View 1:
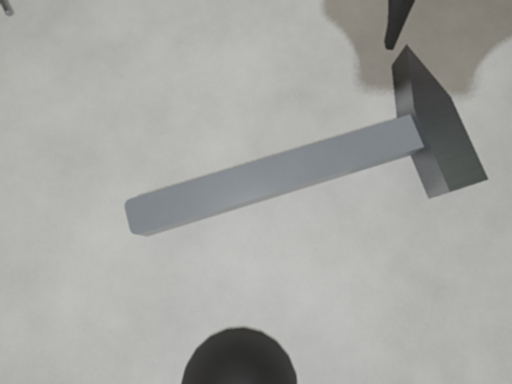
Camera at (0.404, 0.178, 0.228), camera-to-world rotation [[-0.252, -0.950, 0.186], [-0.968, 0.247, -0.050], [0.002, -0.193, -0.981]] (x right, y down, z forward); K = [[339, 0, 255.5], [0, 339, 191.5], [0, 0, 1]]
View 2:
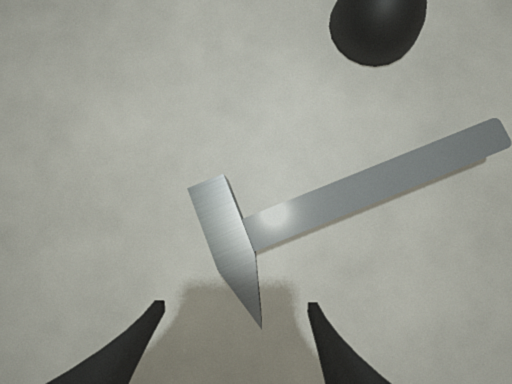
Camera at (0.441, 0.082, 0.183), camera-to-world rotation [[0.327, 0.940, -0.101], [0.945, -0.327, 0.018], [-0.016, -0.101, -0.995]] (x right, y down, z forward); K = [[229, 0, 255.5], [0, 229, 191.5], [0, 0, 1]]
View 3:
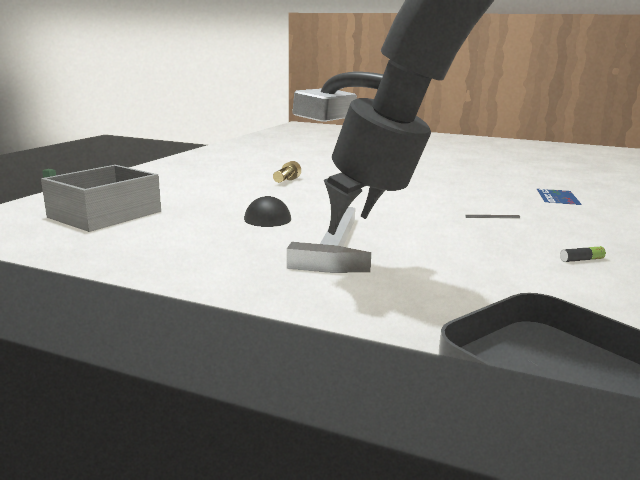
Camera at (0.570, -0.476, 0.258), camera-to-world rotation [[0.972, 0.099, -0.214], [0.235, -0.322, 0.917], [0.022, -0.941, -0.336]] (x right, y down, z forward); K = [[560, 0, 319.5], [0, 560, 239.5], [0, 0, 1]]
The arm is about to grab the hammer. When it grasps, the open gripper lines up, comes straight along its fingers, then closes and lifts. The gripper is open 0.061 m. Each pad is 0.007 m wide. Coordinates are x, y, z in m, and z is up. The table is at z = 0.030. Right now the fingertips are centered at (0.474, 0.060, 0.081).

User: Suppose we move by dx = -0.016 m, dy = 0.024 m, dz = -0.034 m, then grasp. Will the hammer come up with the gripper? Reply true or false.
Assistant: false
